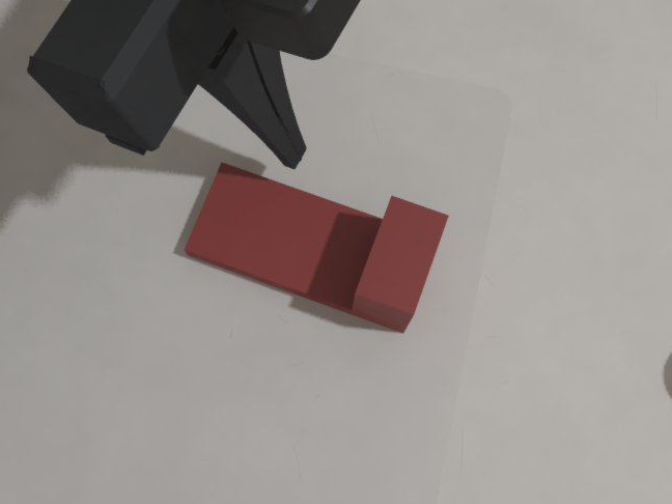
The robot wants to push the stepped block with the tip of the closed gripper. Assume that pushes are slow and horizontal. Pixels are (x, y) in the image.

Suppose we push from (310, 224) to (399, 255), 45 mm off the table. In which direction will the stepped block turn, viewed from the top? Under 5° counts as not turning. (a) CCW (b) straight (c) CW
b

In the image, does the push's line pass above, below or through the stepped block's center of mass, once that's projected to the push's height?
Through it

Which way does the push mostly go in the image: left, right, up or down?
right
